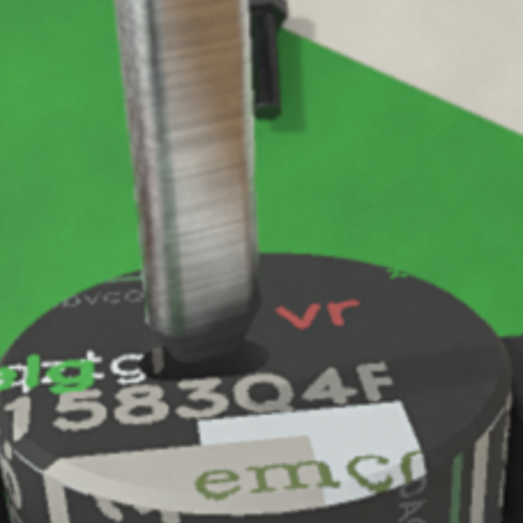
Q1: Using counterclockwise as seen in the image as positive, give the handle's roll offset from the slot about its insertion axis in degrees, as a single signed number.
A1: 22
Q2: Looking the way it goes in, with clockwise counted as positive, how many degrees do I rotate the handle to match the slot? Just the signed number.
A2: +22
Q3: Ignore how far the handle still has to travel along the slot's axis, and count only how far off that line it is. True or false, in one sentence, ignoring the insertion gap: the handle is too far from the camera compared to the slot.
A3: False, it is not too far from the camera.
